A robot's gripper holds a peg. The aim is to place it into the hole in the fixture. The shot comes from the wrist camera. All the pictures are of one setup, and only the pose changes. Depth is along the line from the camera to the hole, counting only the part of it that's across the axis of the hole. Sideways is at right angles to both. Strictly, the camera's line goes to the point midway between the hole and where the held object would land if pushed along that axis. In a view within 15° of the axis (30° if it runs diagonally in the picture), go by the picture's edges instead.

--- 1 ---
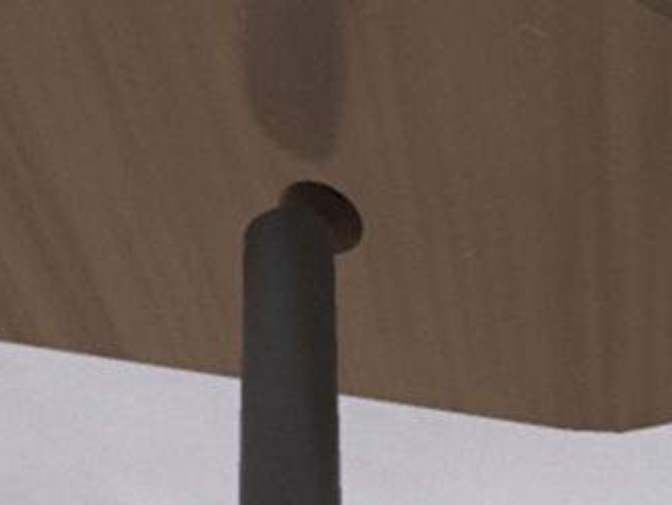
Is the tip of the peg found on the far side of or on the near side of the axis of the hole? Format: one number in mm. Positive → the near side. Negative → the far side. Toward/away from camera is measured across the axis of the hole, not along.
3.6

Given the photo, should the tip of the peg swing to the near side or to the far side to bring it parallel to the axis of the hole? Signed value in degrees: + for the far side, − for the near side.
-8
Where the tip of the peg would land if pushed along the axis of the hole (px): (320, 186)

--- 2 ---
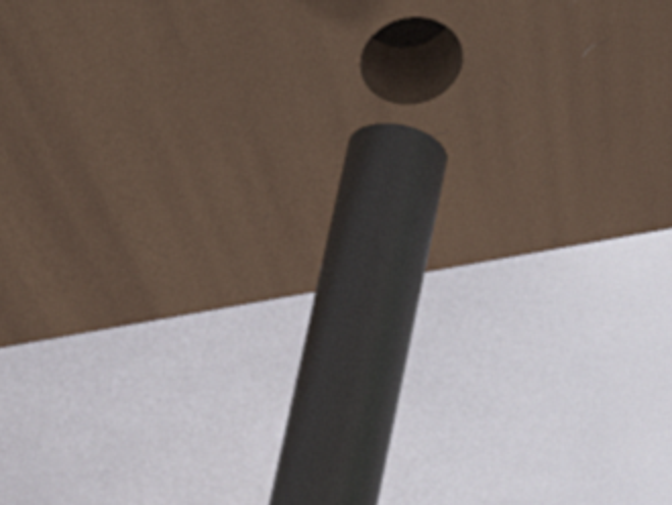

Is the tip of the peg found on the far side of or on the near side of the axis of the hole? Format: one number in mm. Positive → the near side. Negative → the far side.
-0.4

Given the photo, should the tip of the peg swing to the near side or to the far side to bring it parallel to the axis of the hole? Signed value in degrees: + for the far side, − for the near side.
16
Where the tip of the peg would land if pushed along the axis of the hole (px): (392, 68)

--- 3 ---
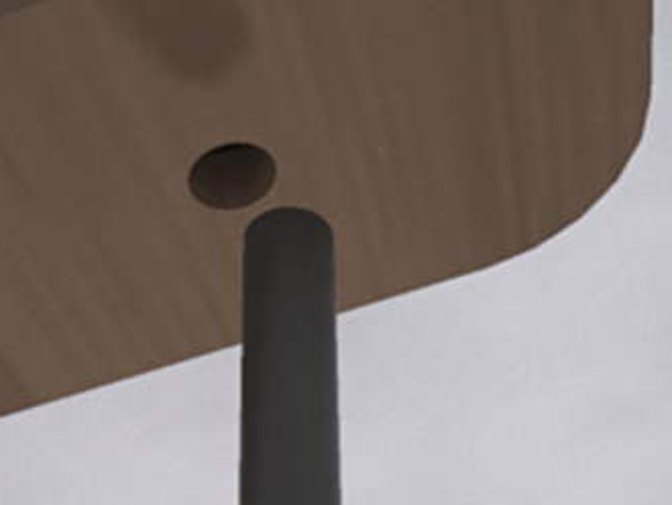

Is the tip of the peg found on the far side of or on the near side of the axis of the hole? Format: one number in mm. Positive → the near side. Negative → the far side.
3.5

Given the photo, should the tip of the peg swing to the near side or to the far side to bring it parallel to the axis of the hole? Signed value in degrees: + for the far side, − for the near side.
-4
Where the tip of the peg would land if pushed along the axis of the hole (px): (264, 140)

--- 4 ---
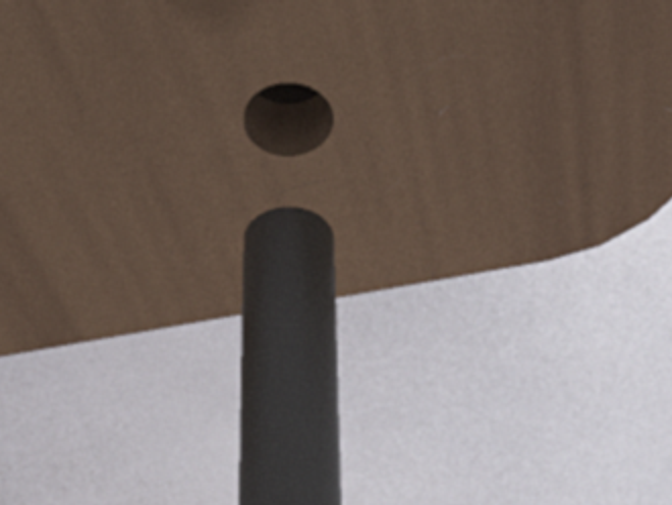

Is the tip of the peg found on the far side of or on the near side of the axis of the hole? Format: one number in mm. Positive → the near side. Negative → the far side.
0.0

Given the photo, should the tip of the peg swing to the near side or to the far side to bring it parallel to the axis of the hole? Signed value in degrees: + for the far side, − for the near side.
0
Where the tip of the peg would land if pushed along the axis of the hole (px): (288, 120)

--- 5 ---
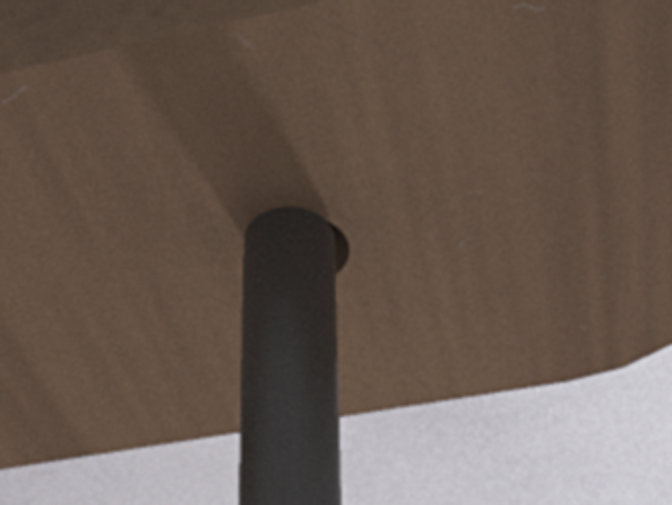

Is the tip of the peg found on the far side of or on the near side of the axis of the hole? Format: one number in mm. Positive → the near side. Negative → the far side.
2.7

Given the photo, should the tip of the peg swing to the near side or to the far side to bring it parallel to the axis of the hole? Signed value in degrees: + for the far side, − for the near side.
0
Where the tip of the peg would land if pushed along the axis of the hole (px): (288, 230)

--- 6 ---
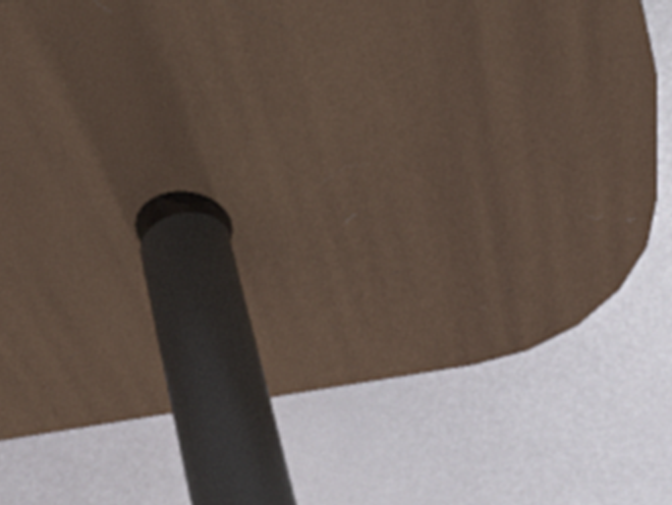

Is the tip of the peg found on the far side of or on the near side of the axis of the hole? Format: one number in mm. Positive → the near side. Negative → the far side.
-1.4

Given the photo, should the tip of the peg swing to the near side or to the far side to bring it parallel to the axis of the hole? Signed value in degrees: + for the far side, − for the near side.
-1
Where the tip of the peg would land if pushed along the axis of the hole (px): (185, 239)

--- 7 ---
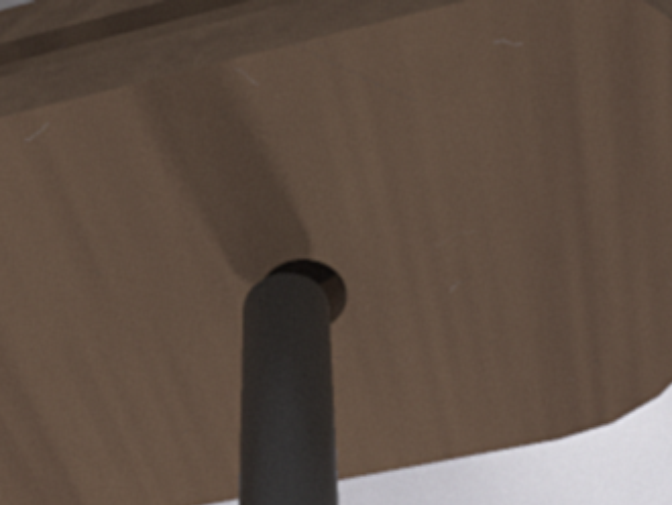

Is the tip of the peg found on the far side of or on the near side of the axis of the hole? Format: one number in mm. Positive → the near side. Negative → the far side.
1.6

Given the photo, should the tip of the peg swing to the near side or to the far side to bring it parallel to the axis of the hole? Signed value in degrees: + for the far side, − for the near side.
0
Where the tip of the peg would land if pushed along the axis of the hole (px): (285, 283)
